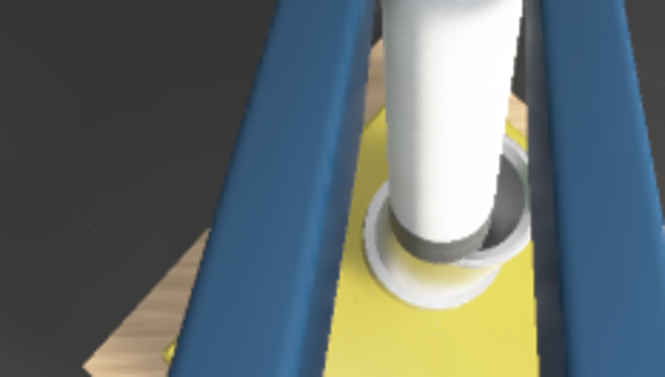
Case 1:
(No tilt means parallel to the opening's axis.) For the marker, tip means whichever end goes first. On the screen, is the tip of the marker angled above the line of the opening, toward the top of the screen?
No
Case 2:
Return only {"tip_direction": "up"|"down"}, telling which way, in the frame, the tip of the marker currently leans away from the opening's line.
{"tip_direction": "down"}
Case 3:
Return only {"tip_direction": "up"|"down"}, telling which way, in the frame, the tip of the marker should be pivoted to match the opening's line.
{"tip_direction": "up"}
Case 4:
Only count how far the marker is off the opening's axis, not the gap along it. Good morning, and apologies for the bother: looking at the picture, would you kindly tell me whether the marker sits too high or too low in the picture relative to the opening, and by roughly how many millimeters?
Too low, by 4.9 mm
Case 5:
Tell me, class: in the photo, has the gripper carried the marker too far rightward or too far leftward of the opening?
It has carried it too far leftward.
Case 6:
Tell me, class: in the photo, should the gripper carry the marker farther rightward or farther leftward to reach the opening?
It should carry it farther rightward.
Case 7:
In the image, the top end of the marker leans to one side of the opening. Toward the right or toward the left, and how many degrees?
Toward the left, 7.0°
